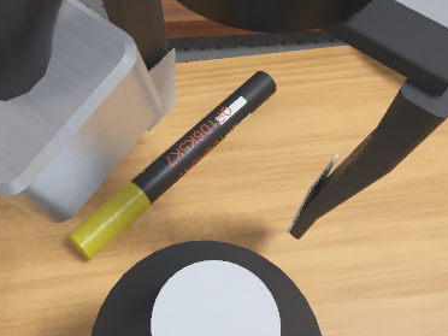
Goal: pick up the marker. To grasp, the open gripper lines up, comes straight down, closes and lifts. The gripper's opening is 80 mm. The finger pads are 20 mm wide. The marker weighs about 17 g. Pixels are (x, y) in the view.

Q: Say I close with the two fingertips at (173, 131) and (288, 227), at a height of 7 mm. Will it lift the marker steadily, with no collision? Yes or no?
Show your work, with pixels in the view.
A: Way in: clear.
The fingers overlap it by 9 mm from their tips.
Width at the pads: 15 mm
Once gripped, the pads press on it head-on.
Weight: about 17 g
Center of mass: (180, 157), 9 mm horizontally from the middle of where it's gripped
The pads can hold that.
Answer: Yes
